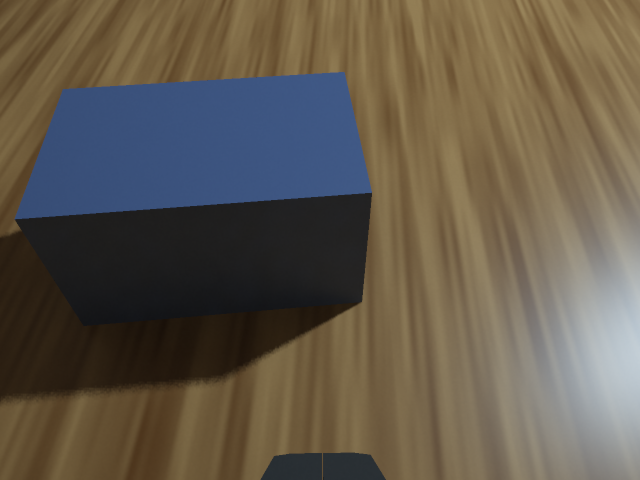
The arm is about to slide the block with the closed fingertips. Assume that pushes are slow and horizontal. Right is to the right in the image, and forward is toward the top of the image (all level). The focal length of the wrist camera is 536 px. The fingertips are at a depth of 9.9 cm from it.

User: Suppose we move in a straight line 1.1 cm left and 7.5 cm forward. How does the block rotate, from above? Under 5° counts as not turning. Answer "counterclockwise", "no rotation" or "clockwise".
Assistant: counterclockwise

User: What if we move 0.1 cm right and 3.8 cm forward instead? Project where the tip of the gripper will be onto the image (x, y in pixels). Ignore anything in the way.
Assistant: [324, 295]

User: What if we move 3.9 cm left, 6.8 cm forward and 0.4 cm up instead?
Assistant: [173, 189]
